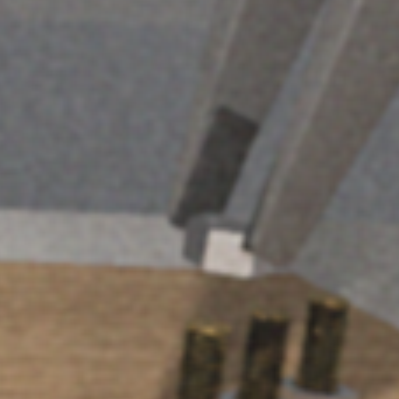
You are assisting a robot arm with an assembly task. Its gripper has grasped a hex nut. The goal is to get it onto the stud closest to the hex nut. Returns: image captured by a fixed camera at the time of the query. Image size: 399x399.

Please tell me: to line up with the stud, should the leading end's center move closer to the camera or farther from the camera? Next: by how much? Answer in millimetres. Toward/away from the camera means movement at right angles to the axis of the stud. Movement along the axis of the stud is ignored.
Unclear from this view: probably between 1.0 mm farther and 15.0 mm farther. A closer look or another angle would help.

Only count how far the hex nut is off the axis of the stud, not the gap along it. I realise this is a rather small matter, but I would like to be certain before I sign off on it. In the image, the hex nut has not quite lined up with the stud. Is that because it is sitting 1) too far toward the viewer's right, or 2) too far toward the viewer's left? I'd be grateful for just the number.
1

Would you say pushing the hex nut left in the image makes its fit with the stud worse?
No
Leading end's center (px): (226, 265)
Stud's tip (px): (208, 324)
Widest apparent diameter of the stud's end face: 47 px
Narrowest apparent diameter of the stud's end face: 10 px
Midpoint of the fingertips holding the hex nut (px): (225, 246)
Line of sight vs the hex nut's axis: 77°
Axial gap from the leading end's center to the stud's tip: 14.1 mm
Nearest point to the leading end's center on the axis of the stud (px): (218, 257)
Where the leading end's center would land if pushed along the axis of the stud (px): (216, 332)
